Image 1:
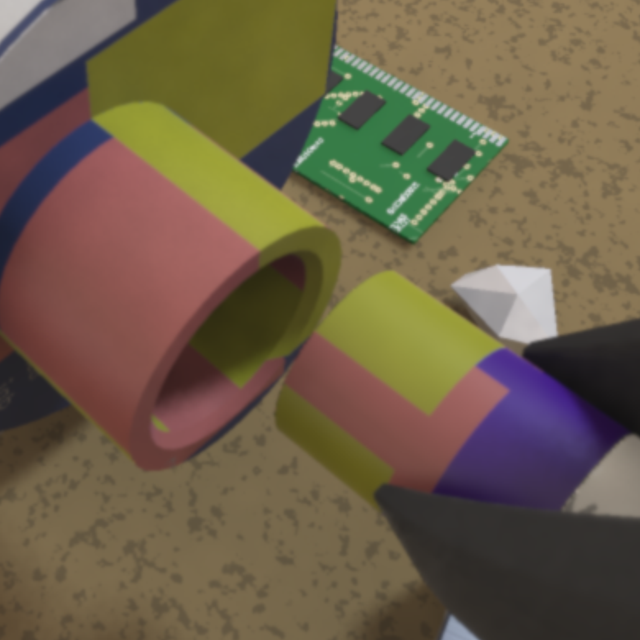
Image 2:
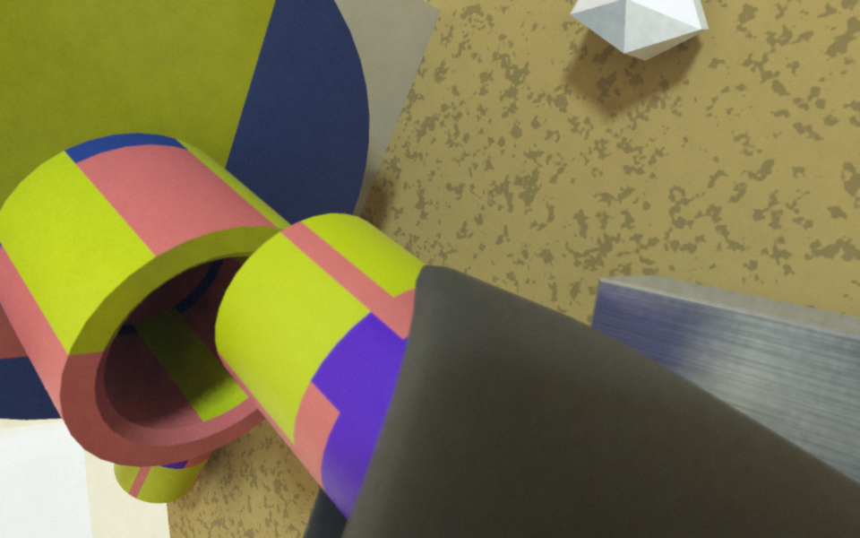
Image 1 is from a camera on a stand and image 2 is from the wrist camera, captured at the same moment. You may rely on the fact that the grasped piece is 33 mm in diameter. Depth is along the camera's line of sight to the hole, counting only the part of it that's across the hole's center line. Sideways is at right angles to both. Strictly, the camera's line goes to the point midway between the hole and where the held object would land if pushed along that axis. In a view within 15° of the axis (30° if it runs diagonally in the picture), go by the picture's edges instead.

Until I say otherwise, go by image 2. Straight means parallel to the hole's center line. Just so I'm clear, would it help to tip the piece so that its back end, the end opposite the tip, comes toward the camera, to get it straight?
No
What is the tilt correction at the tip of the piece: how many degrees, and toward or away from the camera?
2° toward the camera
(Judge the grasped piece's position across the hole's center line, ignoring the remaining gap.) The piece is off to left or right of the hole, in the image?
Right
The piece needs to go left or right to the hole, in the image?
Left
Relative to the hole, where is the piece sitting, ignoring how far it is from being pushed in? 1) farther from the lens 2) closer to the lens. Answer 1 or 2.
2
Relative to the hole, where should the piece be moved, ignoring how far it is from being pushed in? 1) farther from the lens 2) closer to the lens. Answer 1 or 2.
1
